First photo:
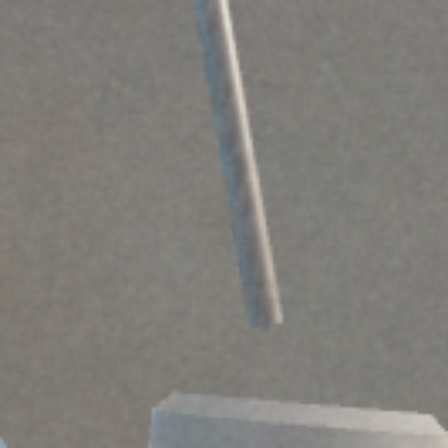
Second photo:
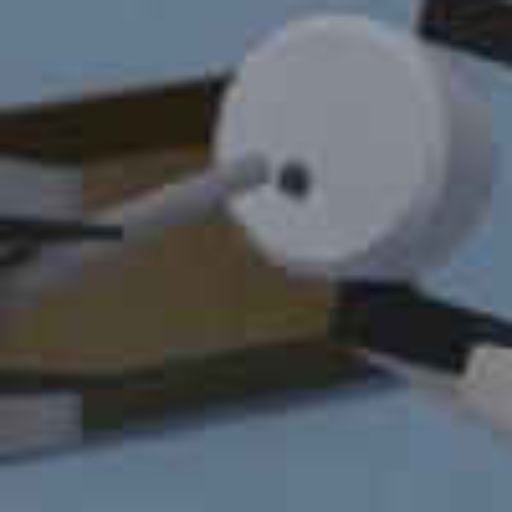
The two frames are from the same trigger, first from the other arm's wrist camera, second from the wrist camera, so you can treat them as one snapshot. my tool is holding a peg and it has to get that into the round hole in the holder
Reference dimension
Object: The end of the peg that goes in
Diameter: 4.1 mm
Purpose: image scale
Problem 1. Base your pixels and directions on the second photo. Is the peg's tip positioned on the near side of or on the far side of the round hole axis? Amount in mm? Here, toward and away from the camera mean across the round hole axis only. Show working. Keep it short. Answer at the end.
The second photo: tip at (259,167), round hole at (293,181)
The first photo: tip at (267,328), round hole at (252,399)
Let g be the gap along the axis, d the offset away from the second photo's camera, and s the offset downward in the second photo
s ≈ -1.1 mm
In the second photo it looks 4.3 mm out along the axis: 0.49 g + 0.87 d + 0.01 s = 4.3
In the first photo it looks 8.3 mm out along the axis: 1.0 g = 8.3
Solving: g = 8.3 mm, d = 0.3 mm
=> 0.3 mm to the far side
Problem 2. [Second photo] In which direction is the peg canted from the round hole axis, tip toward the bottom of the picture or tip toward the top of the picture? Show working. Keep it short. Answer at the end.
Tip at (259,167)
30 mm back along its center line: (124,225)
If it were straight, that would be at (114,146)
The difference has a component of 77.4 px toward the bottom of the picture
At about 9.56 px/mm, that's 77.4 / 9.56 = 8.1 mm
Its back end leans asin(8.1 / 30) = 16° that way, so its tip points toward the top of the picture
=> Up
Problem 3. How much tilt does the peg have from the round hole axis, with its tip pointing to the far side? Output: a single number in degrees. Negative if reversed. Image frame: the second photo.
4
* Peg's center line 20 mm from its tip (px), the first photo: (237,160)
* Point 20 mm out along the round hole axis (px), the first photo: (267,228)
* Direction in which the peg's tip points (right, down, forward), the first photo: [0.17, 0.98, -0.03]
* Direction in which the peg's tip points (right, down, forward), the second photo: [0.61, -0.28, 0.74]
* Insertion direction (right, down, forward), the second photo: [0.65, 0.00, 0.76]
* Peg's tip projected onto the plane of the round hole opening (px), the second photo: (292,173)
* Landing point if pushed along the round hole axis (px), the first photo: (260,400)
